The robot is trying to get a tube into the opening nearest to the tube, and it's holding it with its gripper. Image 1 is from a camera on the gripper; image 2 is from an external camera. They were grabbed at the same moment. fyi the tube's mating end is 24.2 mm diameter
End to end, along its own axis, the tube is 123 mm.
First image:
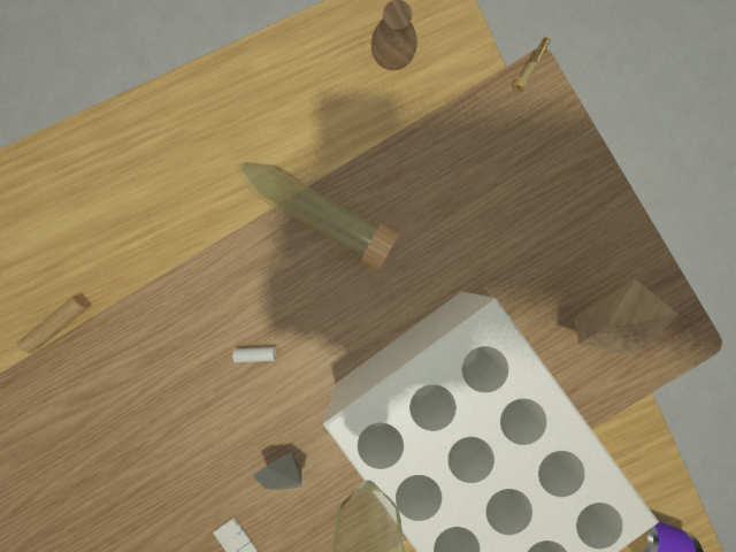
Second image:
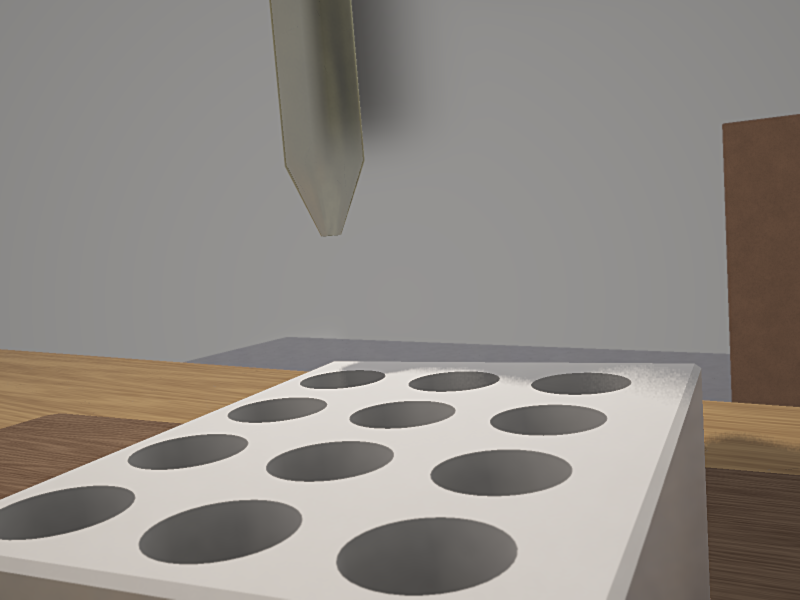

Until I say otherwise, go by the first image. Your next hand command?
Shift the tube 0.66 cm right and 0.37 cm farther from the camera. Then guide it straight in.

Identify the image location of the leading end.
(368, 486)

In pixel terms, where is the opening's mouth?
(380, 445)

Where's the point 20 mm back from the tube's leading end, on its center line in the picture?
(368, 519)

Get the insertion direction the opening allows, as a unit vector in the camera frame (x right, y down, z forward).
[0.00, -0.01, 1.00]

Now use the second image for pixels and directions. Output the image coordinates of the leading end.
(331, 235)

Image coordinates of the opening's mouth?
(342, 379)

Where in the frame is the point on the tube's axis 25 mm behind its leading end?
(323, 152)

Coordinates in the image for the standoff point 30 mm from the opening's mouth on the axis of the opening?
(334, 280)

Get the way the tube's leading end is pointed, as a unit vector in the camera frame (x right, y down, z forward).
[0.08, 0.99, 0.11]

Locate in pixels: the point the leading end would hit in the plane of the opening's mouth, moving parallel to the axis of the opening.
(343, 374)

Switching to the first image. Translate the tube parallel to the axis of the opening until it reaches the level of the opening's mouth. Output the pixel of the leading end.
(368, 439)
